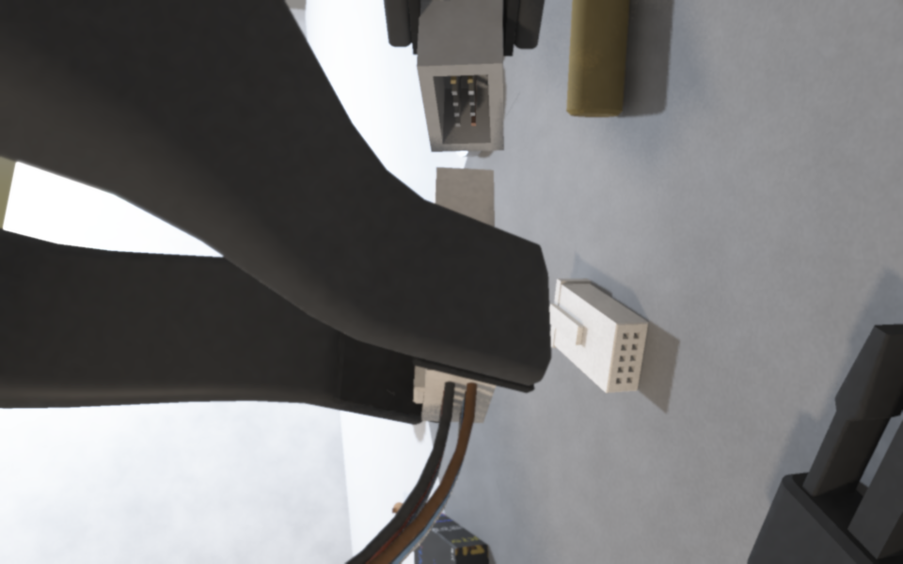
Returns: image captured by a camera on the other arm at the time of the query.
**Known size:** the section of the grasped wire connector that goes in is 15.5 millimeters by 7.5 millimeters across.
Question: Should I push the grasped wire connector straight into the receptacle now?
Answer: Not yet. Tilt the grasped wire connector's tail end 4 deg farther from the camera, pivoting on its tip. Turn it 8 deg counterclockwise, as seen from its tail end. Shift the grasped wire connector 2 mm farther from the camera. Then guide it straight in.
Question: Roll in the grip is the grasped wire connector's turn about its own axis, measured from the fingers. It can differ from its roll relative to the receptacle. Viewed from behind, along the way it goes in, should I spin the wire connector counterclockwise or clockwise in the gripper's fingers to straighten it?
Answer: clockwise
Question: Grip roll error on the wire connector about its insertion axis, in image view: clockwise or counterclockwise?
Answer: counterclockwise
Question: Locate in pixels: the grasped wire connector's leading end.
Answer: (460, 202)
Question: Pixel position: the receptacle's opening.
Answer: (463, 111)
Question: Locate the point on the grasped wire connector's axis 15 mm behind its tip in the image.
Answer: (459, 296)
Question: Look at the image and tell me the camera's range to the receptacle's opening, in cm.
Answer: 11.0 cm
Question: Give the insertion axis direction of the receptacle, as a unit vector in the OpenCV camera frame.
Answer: [0.03, -0.90, 0.43]
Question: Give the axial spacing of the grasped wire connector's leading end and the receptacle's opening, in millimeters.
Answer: 17
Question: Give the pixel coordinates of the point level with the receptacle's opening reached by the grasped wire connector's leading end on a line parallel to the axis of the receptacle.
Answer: (462, 103)
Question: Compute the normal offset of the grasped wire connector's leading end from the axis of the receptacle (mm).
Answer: 2
